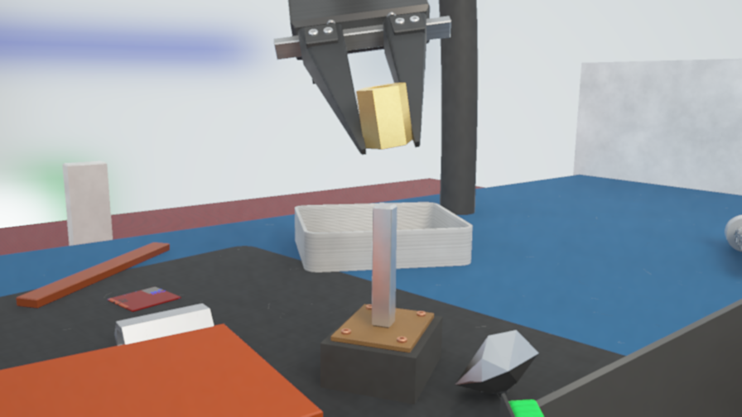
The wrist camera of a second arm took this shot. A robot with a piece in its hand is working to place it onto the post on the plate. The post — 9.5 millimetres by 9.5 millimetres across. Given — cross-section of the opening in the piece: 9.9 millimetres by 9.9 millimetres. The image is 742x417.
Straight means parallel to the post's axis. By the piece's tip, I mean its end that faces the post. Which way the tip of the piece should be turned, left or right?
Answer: It should be turned to the left.
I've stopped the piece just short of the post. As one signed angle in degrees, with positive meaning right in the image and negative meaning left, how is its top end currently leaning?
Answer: -9°
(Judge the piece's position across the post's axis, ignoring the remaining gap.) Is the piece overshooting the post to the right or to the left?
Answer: right
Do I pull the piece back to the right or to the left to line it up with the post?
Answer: left
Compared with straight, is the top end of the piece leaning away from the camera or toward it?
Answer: Toward
